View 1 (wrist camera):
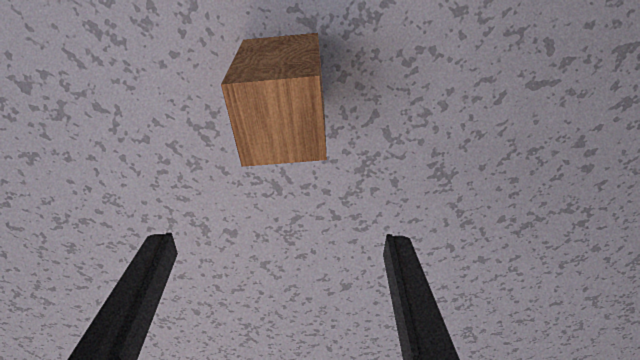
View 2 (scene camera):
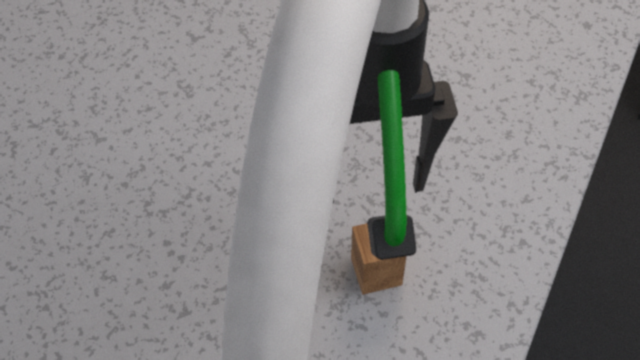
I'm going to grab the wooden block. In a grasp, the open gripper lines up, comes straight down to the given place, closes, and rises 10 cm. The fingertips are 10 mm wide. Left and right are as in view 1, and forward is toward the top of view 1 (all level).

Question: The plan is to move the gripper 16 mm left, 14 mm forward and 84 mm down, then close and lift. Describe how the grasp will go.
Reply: It's held firmly, and lifts cleanly.

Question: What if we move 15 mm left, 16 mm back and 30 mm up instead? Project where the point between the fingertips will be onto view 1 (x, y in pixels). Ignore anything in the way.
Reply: (226, 355)

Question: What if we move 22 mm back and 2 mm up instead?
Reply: (282, 291)

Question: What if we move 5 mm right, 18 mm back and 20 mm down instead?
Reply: (298, 239)
